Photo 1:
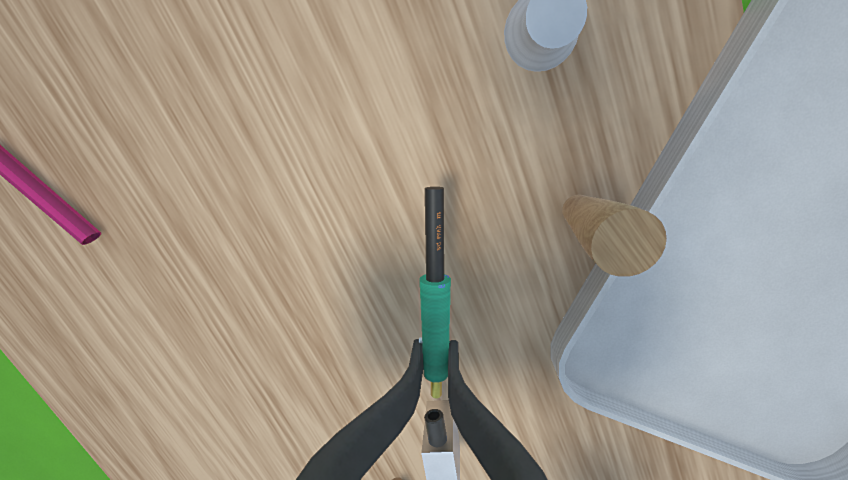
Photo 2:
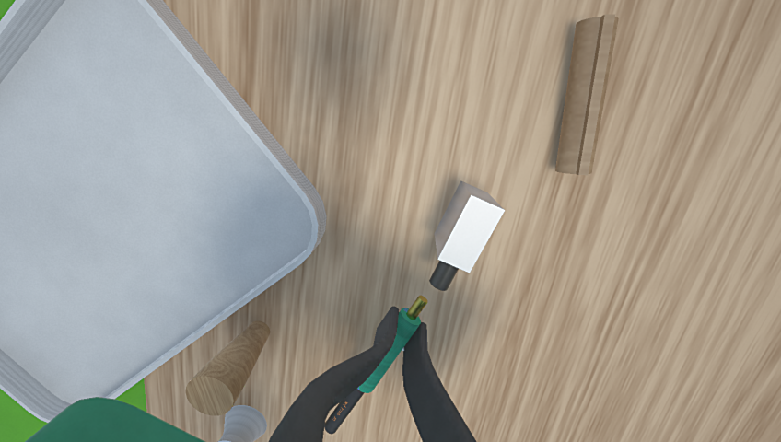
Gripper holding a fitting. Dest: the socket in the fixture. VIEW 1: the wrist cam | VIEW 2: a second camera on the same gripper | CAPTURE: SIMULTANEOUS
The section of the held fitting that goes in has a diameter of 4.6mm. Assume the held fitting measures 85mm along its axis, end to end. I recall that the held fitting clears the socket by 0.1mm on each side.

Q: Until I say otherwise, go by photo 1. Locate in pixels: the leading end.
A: [436, 394]

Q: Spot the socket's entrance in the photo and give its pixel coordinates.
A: [433, 415]

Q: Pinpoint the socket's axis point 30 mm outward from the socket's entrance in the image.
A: [422, 353]

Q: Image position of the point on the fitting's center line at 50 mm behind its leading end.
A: [435, 282]

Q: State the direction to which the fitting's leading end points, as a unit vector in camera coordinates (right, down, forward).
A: [0.02, 0.96, 0.30]

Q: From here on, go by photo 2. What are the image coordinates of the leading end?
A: [423, 298]

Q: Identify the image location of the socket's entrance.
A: [438, 285]

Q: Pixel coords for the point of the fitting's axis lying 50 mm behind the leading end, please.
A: [365, 379]

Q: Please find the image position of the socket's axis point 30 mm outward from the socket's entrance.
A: [407, 342]

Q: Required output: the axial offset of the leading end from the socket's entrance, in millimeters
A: 8.9 mm

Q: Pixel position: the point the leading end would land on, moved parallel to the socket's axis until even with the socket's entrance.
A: [432, 281]

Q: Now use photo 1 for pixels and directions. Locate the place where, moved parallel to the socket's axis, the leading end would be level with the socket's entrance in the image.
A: [439, 412]

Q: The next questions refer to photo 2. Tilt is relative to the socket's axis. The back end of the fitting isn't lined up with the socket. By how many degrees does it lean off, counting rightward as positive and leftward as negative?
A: -7°

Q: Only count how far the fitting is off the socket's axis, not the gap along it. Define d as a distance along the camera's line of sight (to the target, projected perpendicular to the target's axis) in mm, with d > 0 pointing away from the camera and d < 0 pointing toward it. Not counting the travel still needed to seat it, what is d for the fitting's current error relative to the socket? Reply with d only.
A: 0.9

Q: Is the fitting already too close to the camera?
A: No
